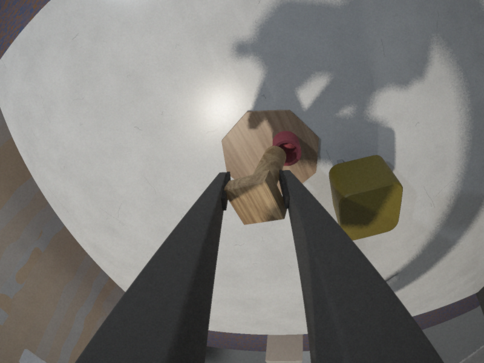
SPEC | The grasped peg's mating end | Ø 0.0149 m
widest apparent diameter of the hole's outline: 22 px
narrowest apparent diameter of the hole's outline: 20 px

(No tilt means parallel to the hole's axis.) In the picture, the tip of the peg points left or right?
right

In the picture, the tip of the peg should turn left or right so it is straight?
left
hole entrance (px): (286, 153)
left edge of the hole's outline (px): (275, 154)
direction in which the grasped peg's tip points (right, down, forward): [0.33, -0.56, 0.76]
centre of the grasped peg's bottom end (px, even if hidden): (275, 154)
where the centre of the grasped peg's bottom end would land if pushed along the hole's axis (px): (275, 152)
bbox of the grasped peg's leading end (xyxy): [268, 147, 283, 161]
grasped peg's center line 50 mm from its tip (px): (255, 201)
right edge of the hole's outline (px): (298, 153)
